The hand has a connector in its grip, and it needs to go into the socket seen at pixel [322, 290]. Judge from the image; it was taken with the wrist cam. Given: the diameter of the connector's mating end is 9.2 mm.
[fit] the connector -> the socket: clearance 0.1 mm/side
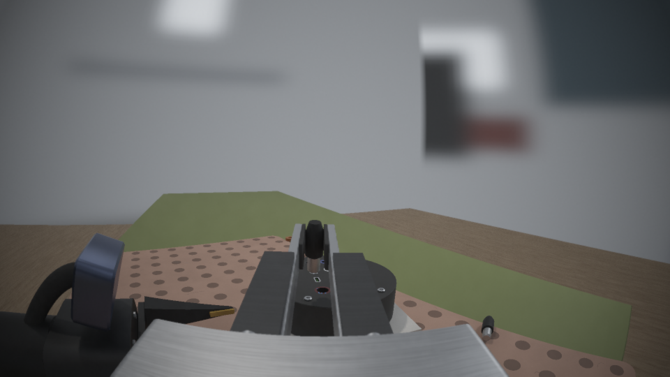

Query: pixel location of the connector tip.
[313, 271]
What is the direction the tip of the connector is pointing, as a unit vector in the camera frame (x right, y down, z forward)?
[-0.05, 0.97, 0.24]
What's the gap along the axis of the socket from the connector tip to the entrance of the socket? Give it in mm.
20.3 mm
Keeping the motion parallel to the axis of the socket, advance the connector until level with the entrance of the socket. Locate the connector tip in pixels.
[313, 295]
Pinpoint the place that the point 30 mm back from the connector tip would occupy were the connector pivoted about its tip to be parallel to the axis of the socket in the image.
[313, 231]
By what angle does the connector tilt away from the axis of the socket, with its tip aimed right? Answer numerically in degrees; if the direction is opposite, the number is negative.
-1
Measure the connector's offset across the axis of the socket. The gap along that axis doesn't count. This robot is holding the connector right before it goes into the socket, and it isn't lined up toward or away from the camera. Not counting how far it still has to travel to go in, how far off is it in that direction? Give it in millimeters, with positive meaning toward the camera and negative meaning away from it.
+9.4 mm
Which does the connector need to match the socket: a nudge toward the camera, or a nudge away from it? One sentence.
It needs a nudge away from the camera.
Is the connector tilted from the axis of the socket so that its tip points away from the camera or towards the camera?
away
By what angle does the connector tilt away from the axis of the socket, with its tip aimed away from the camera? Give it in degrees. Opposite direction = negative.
9
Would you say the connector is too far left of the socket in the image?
Yes
